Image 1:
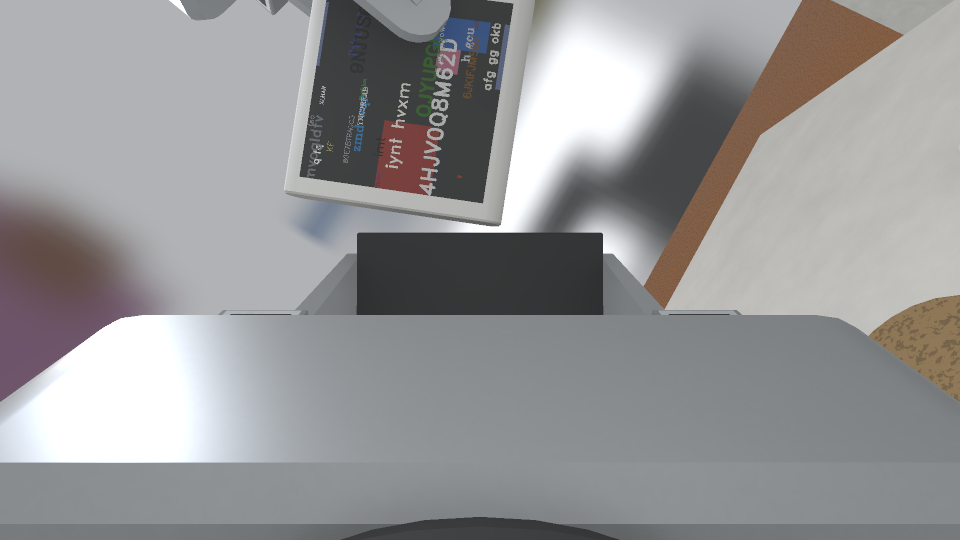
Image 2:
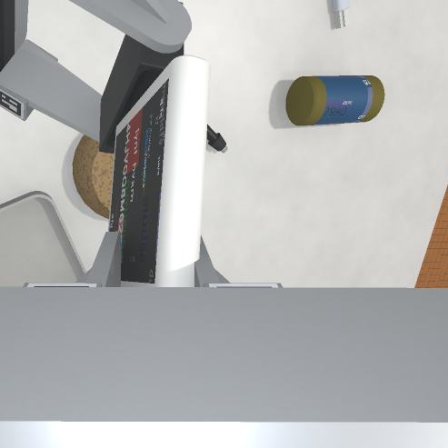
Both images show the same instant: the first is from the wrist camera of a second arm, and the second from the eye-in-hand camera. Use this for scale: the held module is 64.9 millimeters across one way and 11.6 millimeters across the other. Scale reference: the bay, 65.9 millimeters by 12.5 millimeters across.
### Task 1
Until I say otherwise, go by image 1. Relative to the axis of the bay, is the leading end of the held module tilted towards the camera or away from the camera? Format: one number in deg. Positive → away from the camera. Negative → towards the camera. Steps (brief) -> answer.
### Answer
Leading end at [392, 210]
50 mm back along its center line: [417, 43]
If it were straight, that would be at [393, 43]
The difference has a component of 3.1 px towards the camera
At about 1.75 px/mm, that's 3.1 / 1.75 = 1.8 mm
Its rear end leans asin(1.8 / 50) = 2° that way, so its leading end points away from the camera
=> 2
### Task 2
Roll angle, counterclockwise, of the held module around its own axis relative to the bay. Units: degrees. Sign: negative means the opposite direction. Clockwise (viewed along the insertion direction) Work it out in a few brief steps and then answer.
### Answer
Across its leading end, its midline runs from [288, 194] to [498, 225]
Matched to the bay, that would run from [286, 194] to [498, 226]
So it's rolled about 3° clockwise
=> -3
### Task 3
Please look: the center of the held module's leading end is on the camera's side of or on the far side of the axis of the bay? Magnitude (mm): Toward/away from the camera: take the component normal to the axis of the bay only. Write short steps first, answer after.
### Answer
Image 1: leading end at [392, 210], bay at [479, 235]
Image 2: leading end at [155, 101], bay at [134, 119]
Let g be the gap along the axis, d the offset away from image 1's camera, and s the offset to the right in image 1
s ≈ -25.8 mm
In image 1 it looks 7.4 mm out along the axis: 1.0 g - 0.1 d - 0.01 s = 7.4
In image 2 it looks 7.1 mm across the axis (right is positive): 0.98 d - 0.17 s = 7.1
Solving: g = 7.4 mm, d = 2.8 mm
=> 2.8 mm to the far side
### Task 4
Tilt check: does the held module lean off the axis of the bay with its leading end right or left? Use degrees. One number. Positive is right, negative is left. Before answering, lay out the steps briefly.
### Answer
Leading end at [392, 210]
50 mm back along its center line: [417, 43]
If it were straight, that would be at [393, 43]
The difference has a component of 25.2 px right
At about 3.4 px/mm, that's 25.2 / 3.4 = 7.4 mm
Its rear end leans asin(7.4 / 50) = 9° that way, so its leading end points left
=> -9
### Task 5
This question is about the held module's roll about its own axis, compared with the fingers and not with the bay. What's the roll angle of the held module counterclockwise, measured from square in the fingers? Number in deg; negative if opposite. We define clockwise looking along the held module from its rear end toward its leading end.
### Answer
-21
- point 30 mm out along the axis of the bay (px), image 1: [479, 134]
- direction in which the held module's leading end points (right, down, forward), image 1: [-0.15, 0.99, 0.00]
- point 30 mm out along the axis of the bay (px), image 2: [133, 189]
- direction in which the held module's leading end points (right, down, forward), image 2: [0.07, -0.99, 0.09]
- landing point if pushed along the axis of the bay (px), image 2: [155, 82]
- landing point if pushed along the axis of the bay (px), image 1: [392, 235]
